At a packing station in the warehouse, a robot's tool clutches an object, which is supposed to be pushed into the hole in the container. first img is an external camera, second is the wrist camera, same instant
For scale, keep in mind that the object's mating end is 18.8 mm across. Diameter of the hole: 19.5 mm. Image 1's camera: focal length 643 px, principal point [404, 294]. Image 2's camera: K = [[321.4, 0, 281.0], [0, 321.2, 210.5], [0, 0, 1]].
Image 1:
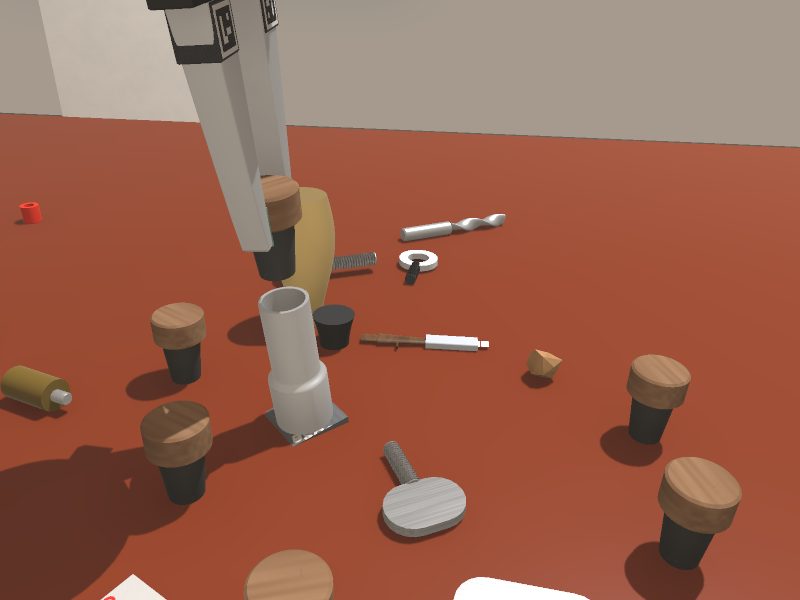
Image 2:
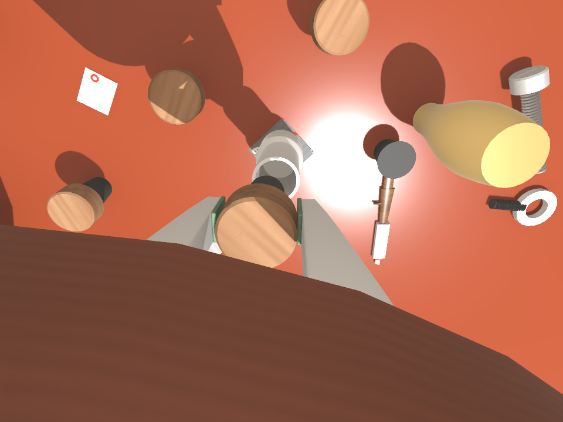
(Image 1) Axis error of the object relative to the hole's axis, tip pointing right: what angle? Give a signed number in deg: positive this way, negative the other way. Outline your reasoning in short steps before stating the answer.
Tip at [277, 272]
30 mm back along its center line: [268, 207]
If it were straight, that would be at [265, 207]
The difference has a component of 2.6 px right
At about 2.54 px/mm, that's 2.6 / 2.54 = 1.0 mm
Its tail end leans asin(1.0 / 30) = 2° that way, so its tip points left
So: -2
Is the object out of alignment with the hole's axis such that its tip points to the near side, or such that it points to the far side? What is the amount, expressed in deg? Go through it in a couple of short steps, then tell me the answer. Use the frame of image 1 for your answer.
If it were straight, the object would be seen about 62° from end-on
It's seen about 60° from end-on
Its tail end leans 62 - 60 = 2° to the near side, so its tip points to the far side
So: 2° to the far side
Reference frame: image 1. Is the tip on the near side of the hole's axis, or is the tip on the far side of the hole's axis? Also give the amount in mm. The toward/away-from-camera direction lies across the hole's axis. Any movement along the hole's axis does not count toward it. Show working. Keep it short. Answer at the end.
Image 1: tip at [277, 272], hole at [283, 299]
Image 2: tip at [266, 192], hole at [275, 180]
Let g be the gap along the axis, d the offset away from image 1's camera, and s the offset to the right in image 1
s ≈ -0.4 mm
In image 1 it looks 12.1 mm out along the axis: 0.86 g + 0.51 d = 12.1
In image 2 it looks -2.9 mm across the axis (right is positive): 0.87 d + 0.49 s = -2.9
Solving: g = 15.9 mm, d = -3.1 mm
So: 3.1 mm to the near side
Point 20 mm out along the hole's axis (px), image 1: [276, 260]
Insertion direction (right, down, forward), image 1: [0.06, 0.85, 0.52]
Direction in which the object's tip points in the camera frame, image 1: [0.02, 0.84, 0.54]
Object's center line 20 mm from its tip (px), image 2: [261, 212]
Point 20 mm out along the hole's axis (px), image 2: [273, 194]
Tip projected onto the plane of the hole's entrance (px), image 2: [269, 181]
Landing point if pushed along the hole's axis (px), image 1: [283, 303]
